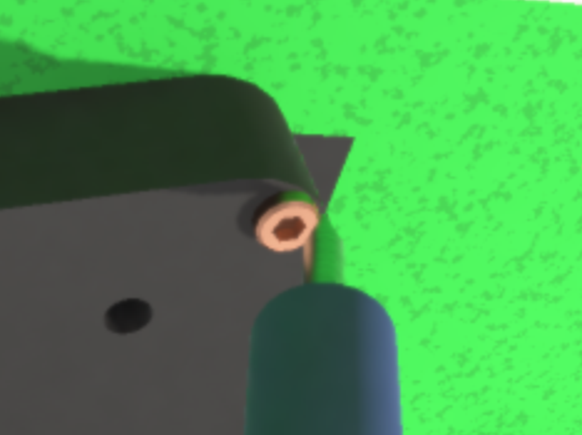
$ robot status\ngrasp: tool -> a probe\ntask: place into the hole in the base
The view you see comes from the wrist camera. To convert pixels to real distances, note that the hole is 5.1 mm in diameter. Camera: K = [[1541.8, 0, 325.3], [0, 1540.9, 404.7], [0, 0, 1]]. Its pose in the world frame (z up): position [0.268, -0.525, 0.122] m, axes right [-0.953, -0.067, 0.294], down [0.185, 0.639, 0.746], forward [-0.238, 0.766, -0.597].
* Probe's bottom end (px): (323, 216)
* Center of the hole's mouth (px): (128, 316)
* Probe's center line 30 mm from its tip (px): (323, 408)
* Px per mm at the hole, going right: 9.9
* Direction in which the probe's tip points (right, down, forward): [0.00, -0.62, 0.79]
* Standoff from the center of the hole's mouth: 3.4 mm
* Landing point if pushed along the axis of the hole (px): (313, 192)
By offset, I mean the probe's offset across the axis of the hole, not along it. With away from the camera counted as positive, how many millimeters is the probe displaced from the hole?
-7.7 mm
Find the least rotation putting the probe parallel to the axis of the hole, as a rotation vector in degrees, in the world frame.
[-12, -18, 0]
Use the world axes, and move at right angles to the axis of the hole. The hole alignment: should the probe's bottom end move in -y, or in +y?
+y
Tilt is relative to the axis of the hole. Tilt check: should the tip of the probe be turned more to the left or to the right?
left
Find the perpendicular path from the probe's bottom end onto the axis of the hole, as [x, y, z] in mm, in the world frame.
[18.8, 13.0, 0.0]
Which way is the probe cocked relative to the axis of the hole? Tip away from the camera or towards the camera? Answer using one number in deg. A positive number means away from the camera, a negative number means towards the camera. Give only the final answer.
17
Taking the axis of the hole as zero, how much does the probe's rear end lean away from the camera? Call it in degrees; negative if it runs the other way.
-17
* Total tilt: 22°
